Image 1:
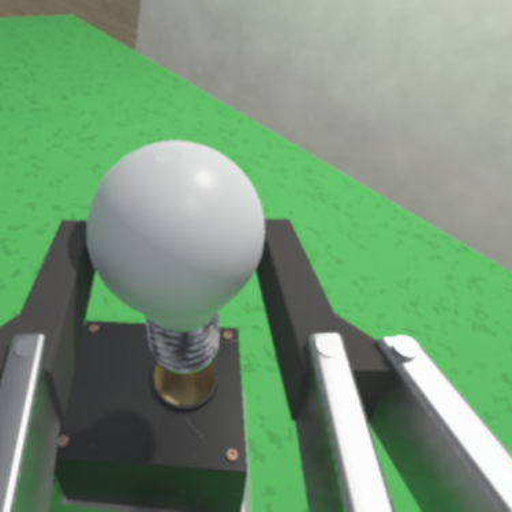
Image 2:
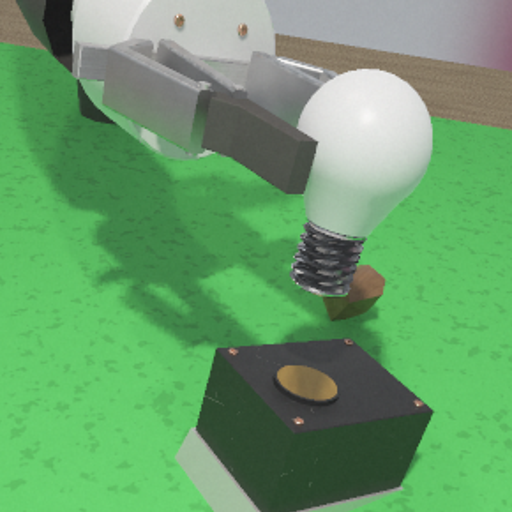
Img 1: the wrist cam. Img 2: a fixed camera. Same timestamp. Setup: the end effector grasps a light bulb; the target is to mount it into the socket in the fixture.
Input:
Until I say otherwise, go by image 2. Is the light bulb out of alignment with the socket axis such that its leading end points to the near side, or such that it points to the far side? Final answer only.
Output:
Near side
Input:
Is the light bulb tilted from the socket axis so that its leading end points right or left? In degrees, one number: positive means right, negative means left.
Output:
0
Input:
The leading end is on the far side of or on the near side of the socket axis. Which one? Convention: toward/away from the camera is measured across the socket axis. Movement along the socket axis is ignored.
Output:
Far side
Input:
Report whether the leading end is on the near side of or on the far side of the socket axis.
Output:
Far side
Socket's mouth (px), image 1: [184, 375]
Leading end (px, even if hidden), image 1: [184, 342]
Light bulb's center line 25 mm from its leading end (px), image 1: [180, 298]
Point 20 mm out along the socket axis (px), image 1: [183, 348]
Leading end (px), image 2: [318, 284]
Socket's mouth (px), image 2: [307, 381]
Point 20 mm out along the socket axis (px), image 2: [321, 341]
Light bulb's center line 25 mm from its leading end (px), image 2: [337, 226]
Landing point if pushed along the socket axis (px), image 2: [291, 368]
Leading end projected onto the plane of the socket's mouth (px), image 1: [186, 399]
